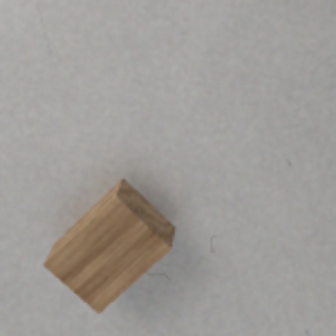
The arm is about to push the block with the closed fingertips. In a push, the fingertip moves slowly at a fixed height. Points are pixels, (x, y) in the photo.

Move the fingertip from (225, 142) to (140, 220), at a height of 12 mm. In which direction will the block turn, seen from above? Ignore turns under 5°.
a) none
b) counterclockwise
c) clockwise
a
